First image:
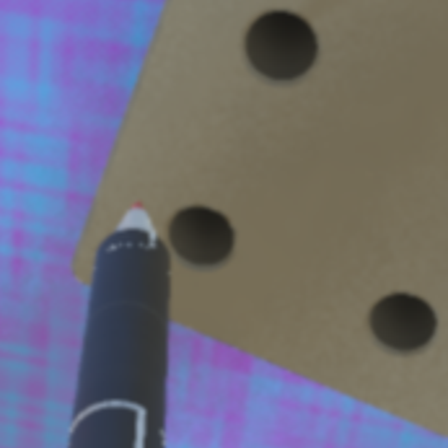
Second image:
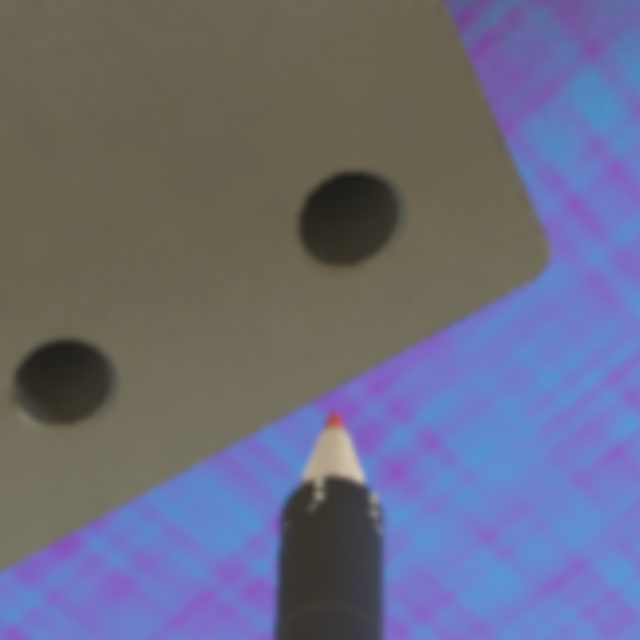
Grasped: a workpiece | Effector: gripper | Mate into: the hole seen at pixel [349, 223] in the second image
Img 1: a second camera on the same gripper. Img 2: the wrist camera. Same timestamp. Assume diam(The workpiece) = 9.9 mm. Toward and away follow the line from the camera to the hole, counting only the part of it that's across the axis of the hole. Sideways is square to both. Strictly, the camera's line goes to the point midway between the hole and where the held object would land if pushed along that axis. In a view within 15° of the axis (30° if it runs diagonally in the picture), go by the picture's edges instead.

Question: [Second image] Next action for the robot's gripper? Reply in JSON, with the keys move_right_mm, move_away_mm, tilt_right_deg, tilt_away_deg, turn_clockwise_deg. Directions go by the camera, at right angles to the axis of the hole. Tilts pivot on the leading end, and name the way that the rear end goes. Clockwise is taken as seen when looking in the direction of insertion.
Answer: {"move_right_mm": 7.9, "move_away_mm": -10.8, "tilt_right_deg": 10, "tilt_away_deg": 9, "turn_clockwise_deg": 0}
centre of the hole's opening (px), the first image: [200, 238]
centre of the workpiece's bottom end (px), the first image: [138, 204]
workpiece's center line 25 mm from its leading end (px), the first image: [131, 281]
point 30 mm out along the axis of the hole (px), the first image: [154, 344]
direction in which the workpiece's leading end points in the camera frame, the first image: [0.00, -0.46, 0.89]
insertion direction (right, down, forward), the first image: [0.21, -0.52, 0.83]
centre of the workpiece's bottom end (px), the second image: [334, 415]
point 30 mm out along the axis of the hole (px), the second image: [415, 393]
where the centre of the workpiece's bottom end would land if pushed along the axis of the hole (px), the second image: [308, 341]
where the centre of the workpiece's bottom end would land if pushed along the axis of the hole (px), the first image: [160, 163]
